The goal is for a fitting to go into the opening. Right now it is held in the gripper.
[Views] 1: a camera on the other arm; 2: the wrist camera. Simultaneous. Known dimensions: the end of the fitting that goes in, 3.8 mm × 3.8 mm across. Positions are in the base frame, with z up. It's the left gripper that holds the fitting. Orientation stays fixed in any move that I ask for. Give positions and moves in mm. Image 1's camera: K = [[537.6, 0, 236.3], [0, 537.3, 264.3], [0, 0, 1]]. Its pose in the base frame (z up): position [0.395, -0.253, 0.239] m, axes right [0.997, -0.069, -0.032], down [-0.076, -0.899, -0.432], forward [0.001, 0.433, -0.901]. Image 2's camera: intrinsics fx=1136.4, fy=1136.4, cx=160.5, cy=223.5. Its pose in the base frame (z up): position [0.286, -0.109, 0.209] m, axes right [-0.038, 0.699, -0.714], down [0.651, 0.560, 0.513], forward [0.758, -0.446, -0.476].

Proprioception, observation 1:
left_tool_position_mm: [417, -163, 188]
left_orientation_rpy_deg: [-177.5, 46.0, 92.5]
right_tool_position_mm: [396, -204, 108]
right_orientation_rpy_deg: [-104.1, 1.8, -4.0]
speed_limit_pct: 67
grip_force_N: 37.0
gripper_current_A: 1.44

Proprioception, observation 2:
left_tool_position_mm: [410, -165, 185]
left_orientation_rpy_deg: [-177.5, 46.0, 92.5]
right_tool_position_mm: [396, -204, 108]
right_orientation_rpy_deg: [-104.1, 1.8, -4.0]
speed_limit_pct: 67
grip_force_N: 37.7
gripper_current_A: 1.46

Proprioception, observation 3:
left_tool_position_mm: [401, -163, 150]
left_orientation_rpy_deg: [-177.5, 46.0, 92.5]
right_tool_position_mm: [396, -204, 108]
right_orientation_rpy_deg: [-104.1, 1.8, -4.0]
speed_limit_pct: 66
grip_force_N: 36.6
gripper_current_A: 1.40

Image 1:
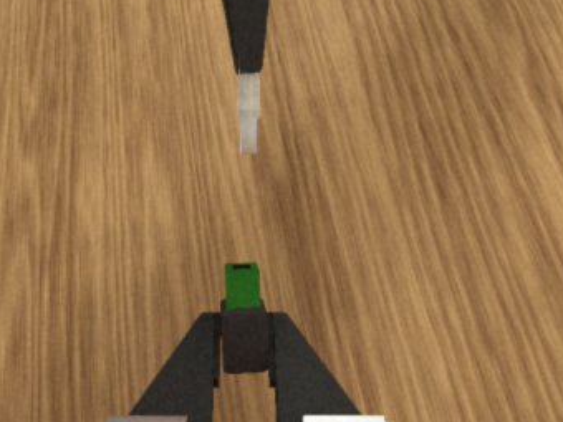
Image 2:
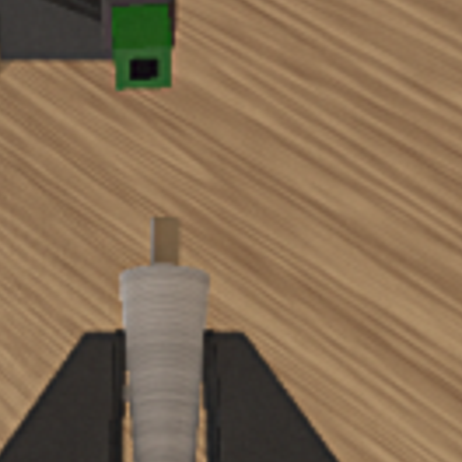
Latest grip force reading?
36.6 N
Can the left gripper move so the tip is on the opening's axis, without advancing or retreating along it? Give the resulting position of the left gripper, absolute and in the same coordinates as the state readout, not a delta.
[398, -164, 151]
